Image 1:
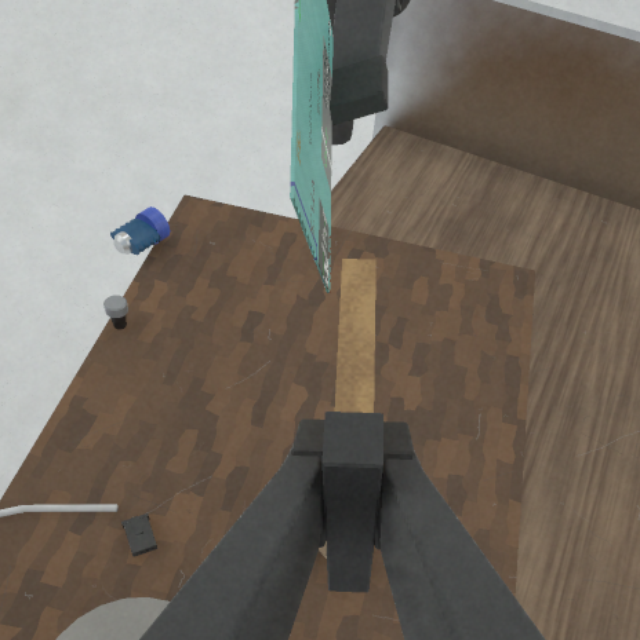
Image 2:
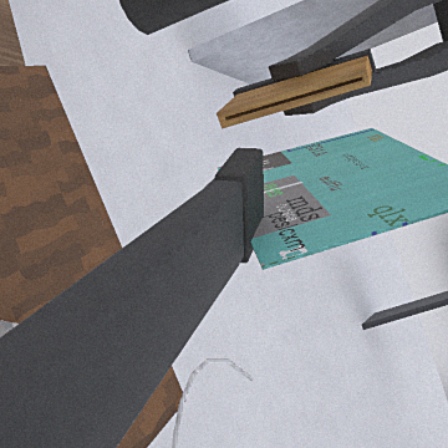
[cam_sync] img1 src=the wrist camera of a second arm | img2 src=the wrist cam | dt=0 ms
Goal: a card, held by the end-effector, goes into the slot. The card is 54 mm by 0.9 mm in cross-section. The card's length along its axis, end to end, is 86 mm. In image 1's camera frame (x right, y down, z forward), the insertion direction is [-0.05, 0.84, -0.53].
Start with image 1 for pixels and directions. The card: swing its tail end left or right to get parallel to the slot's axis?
Right

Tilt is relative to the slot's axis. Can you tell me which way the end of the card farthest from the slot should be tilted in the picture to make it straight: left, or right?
Right

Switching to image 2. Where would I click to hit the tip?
[297, 148]

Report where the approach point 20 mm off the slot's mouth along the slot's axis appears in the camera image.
[284, 111]

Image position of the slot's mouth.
[292, 99]

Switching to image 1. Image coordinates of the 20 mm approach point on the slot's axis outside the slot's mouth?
[358, 288]

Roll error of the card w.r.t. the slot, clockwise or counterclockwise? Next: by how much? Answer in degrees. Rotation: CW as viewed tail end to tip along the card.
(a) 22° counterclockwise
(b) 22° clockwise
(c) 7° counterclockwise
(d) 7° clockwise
d

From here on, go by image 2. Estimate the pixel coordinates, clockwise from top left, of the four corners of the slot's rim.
[226, 116], [358, 77], [359, 81], [228, 120]

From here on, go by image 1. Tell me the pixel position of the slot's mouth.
[356, 353]

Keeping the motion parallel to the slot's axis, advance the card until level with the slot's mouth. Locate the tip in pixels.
[305, 346]

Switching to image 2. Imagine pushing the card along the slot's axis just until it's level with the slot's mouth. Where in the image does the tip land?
[307, 126]

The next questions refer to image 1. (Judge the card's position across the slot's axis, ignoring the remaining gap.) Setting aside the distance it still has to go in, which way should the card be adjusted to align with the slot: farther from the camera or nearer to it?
Farther

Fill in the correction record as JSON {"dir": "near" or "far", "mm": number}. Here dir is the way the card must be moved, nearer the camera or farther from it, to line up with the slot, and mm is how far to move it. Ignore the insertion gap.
{"dir": "far", "mm": 1.5}

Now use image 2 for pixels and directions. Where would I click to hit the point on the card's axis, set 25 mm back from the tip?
[316, 164]

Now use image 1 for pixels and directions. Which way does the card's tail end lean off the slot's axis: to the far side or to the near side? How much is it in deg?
20° to the near side

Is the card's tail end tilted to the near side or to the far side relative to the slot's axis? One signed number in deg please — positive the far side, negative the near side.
-20

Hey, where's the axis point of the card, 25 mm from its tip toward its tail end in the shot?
[314, 162]

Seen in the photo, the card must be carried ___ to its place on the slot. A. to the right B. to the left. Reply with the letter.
A

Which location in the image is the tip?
[313, 253]

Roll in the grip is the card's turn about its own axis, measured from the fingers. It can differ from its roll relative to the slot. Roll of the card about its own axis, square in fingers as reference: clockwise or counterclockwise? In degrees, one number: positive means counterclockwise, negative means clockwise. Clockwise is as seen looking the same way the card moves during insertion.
+13

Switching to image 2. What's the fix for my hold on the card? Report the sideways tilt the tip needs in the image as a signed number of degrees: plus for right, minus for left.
20°

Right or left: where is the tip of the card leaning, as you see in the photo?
left

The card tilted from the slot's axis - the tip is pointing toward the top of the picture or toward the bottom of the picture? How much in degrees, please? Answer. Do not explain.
4° down
